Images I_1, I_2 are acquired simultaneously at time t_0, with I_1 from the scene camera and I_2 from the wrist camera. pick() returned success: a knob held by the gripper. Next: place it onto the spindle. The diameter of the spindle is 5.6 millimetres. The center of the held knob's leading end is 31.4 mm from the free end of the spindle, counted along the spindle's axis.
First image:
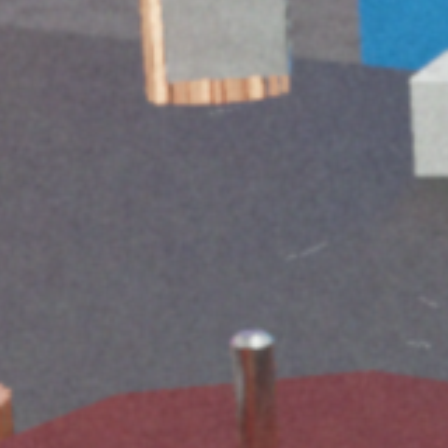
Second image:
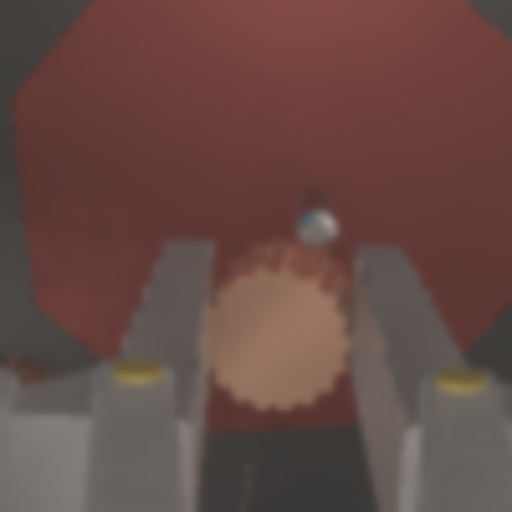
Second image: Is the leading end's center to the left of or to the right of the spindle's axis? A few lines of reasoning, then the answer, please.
Leading end at x=289, y=303, spindle at x=316, y=231
Gap along the axis ≈ 31.4 mm
Pushed straight on, it lands at x=290, y=244
Its miss has a component of 26.1 px to the left
Scale that way ≈ 6.41 px/mm
Offset = 26.1 / 6.41 = 4.1 mm
Final answer: Left
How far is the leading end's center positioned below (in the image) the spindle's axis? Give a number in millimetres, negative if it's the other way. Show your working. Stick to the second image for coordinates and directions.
Leading end at x=289, y=303, spindle at x=316, y=231
Gap along the axis ≈ 31.4 mm
Pushed straight on, it lands at x=290, y=244
Its miss has a component of 13.6 px toward the bottom of the picture
Scale that way ≈ 6.21 px/mm
Offset = 13.6 / 6.21 = 2.2 mm
Final answer: 2.2
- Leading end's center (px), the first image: x=217, y=94
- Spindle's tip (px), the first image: x=251, y=333
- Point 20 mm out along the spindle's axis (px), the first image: x=241, y=185
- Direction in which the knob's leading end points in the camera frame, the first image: [0.06, 0.98, 0.17]
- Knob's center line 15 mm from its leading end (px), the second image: x=275, y=338
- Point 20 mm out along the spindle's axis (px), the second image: x=318, y=265
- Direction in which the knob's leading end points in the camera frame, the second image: [0.14, -0.25, 0.96]
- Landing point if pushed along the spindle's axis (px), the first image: x=234, y=326
